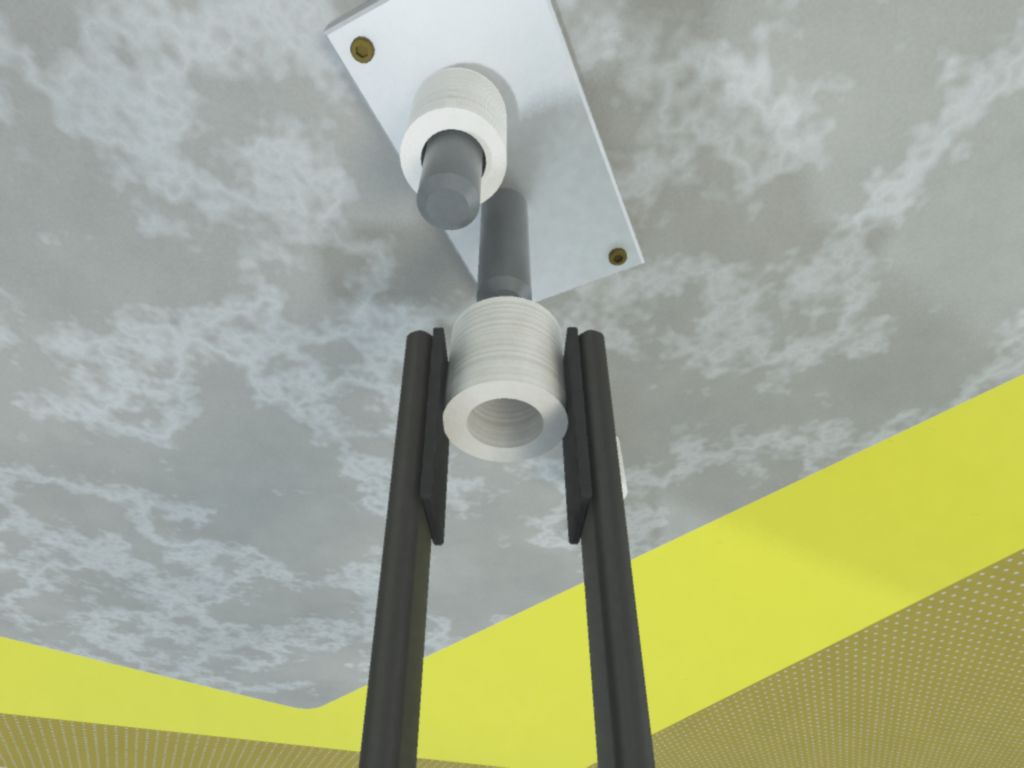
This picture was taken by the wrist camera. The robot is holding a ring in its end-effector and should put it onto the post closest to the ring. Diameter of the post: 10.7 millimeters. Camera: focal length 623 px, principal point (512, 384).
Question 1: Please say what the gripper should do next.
It's lined up and straight, so guide it straight on.
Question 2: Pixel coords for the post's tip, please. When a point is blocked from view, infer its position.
(504, 304)
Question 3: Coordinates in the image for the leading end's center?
(506, 338)
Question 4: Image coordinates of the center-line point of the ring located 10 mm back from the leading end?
(506, 379)
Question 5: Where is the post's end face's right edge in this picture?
(522, 304)
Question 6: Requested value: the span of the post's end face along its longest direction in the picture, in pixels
37
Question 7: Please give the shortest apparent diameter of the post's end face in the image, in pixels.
29
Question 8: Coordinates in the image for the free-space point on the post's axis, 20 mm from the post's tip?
(504, 379)
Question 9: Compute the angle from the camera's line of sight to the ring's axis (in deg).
42
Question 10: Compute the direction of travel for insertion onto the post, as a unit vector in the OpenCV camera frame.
[-0.01, -0.71, 0.70]
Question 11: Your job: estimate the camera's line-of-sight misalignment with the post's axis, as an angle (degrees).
38
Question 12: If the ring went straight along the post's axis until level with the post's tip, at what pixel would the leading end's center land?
(506, 304)
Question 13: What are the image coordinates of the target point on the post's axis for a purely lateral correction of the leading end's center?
(504, 339)
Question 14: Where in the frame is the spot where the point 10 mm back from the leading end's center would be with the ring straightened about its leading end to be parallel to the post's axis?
(506, 378)
